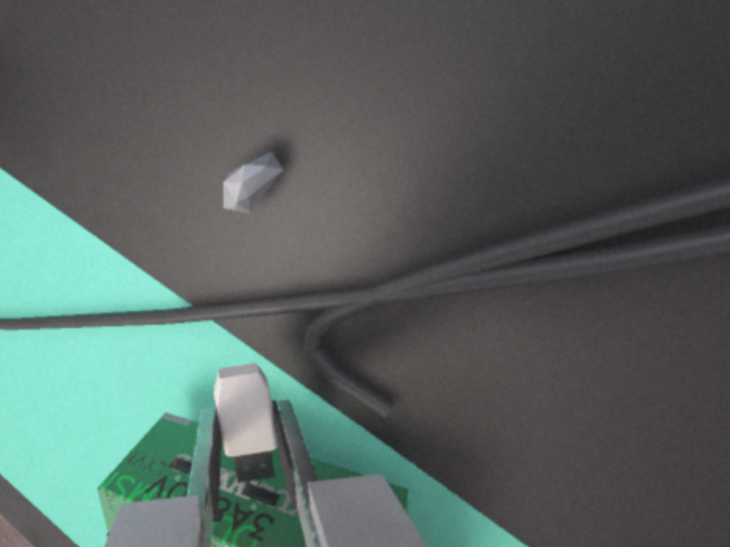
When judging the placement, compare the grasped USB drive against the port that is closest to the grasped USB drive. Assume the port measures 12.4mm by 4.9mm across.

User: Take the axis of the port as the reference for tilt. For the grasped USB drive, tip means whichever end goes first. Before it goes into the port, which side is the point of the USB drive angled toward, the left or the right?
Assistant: It's angled toward the right.

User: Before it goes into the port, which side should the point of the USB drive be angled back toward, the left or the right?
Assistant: It should be angled back toward the left.

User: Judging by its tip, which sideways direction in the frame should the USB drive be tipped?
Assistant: Left

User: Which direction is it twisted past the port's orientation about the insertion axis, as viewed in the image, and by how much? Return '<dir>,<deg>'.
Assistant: counterclockwise,31

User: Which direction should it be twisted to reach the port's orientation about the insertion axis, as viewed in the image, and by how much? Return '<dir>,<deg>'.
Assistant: clockwise,31

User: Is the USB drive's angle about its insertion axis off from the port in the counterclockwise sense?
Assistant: Yes.

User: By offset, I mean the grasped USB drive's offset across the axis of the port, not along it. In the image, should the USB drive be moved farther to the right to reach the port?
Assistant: Yes

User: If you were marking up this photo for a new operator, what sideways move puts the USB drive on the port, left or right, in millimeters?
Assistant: Right, 0.9 mm

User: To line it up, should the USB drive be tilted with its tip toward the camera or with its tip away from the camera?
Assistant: Tilt it 2° with its tip away from the camera.

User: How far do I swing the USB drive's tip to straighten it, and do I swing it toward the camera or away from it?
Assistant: 2°, away from the camera
